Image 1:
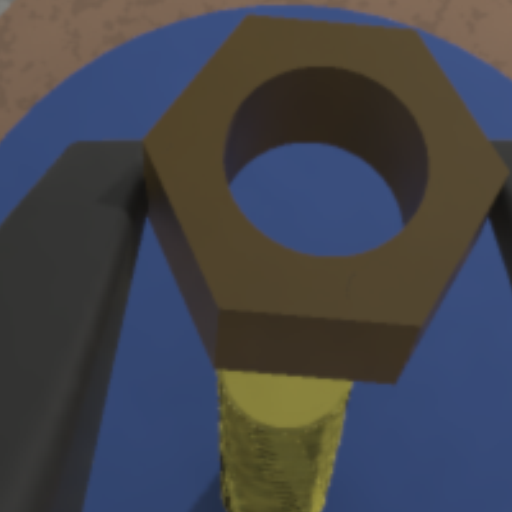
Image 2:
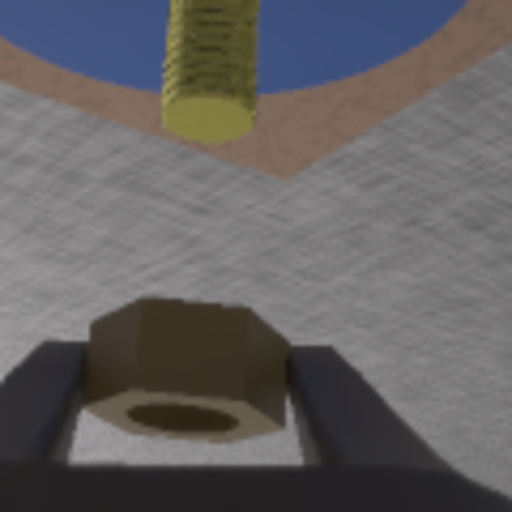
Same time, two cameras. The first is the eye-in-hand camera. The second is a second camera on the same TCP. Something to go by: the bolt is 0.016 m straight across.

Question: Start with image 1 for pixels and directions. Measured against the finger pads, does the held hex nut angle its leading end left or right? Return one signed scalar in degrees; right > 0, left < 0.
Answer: -4

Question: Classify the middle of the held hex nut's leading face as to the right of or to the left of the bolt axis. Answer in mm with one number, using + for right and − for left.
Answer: 1.0

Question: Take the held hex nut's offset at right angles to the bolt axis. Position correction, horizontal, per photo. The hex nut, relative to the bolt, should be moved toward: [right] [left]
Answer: Left
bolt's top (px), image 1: (286, 358)
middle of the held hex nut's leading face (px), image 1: (311, 227)
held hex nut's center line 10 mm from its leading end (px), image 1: (322, 176)
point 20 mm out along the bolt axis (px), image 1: (293, 291)
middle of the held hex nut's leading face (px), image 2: (191, 330)
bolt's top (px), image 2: (208, 120)
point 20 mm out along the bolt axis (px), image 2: (202, 233)
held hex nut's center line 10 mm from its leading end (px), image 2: (185, 395)
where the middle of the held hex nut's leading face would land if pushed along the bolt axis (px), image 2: (202, 119)
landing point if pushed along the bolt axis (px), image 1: (295, 362)
